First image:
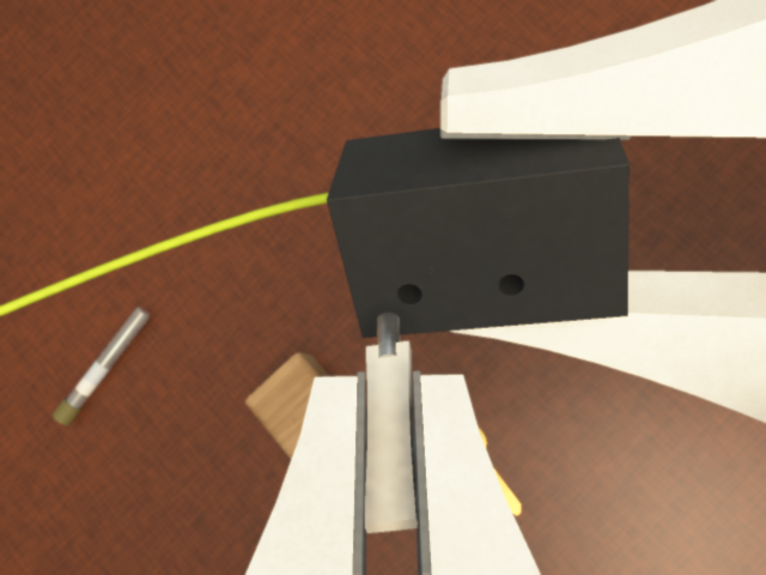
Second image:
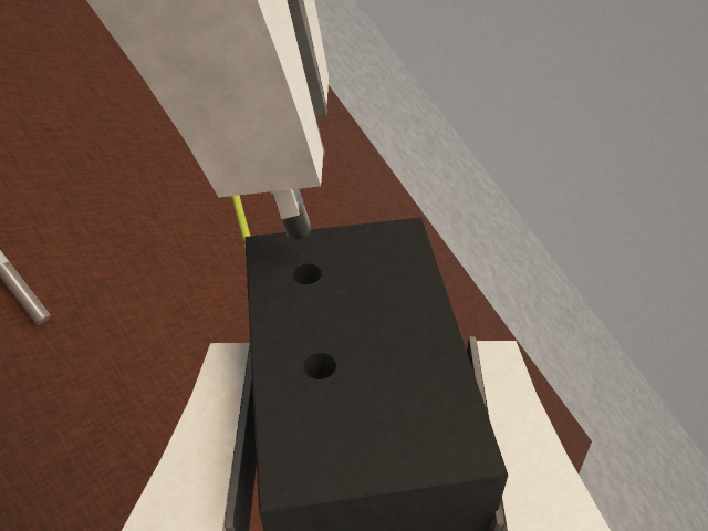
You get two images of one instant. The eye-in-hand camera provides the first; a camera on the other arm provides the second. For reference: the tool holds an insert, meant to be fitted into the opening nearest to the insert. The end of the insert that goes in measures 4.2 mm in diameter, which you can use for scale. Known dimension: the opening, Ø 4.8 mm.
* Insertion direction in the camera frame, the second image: [0.01, 0.71, 0.71]
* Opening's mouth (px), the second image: (307, 274)
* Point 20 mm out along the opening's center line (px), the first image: (401, 364)
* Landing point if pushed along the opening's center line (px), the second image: (301, 259)
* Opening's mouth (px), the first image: (409, 294)
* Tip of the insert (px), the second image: (298, 230)
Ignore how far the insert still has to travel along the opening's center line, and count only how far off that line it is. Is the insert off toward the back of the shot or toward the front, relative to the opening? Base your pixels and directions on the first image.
Toward the back
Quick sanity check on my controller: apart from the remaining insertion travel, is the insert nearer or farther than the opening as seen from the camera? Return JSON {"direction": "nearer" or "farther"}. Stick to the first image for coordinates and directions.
{"direction": "farther"}
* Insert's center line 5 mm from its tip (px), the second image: (291, 209)
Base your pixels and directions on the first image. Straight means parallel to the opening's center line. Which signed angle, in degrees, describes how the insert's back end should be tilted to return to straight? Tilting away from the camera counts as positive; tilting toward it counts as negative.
-8°
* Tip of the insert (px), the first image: (388, 319)
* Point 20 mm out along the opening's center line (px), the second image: (298, 176)
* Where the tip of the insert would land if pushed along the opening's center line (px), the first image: (391, 298)
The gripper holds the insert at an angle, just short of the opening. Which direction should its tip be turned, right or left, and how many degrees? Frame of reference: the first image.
Right, 7 degrees
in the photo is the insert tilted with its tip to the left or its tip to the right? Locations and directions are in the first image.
left
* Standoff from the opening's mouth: 6.5 mm
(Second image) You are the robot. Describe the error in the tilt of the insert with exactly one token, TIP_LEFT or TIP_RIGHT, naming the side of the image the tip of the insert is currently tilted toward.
TIP_RIGHT
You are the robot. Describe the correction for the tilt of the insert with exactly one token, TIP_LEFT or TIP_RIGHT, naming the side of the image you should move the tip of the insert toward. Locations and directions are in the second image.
TIP_LEFT
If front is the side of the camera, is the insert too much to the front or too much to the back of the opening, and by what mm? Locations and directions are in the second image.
Too much to the back, 3.6 mm.
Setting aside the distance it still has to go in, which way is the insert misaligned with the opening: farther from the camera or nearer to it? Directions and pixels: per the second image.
Farther
